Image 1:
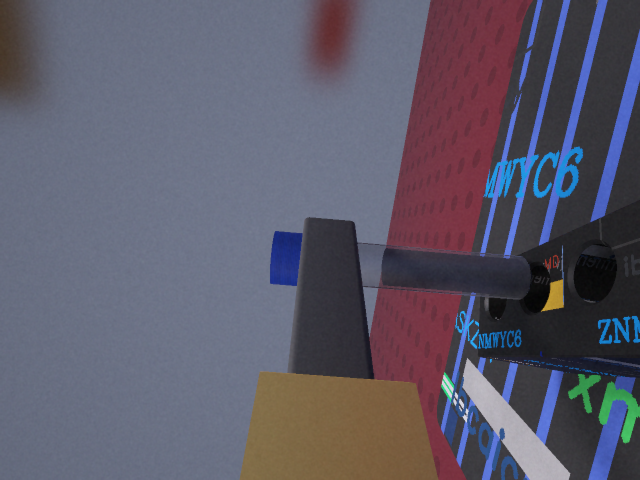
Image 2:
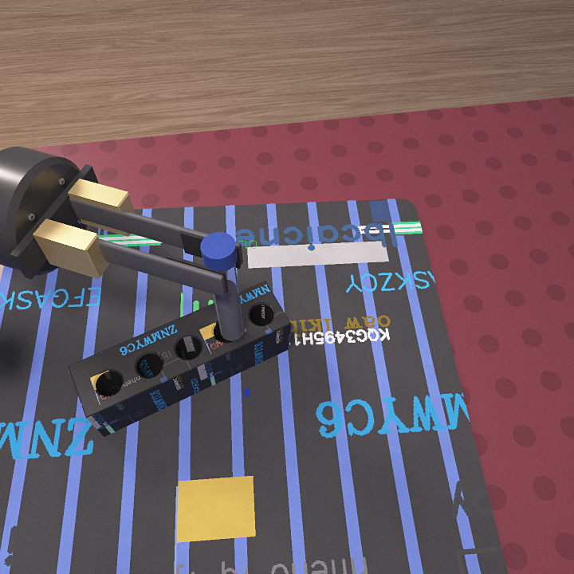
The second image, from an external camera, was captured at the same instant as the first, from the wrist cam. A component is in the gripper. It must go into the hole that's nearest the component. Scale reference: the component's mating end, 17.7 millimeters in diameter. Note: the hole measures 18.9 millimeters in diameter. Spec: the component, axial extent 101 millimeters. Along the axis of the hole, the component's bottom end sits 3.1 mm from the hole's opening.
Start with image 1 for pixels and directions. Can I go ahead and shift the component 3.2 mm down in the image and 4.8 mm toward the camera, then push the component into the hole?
No. Tilt the component's rear end 5° up in the image, pivoting on its tip. Then make that move, and guide it straight in.
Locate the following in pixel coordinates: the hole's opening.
[533, 288]
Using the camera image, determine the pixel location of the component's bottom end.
[520, 277]
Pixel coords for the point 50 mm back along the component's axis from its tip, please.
[399, 267]
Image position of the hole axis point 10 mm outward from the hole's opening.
[508, 283]
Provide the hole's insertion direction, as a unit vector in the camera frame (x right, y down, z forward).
[0.98, 0.17, 0.01]
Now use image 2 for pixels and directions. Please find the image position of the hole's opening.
[225, 330]
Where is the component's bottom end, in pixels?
[232, 331]
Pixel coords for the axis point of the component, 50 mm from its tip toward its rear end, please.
[226, 293]
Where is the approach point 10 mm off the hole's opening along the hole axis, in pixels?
[224, 324]
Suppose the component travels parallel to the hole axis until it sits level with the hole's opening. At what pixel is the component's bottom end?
[232, 333]
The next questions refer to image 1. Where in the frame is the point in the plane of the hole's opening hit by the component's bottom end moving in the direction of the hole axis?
[528, 279]
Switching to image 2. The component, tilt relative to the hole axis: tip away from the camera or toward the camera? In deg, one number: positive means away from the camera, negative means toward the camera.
-5
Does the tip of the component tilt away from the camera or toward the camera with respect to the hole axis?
toward
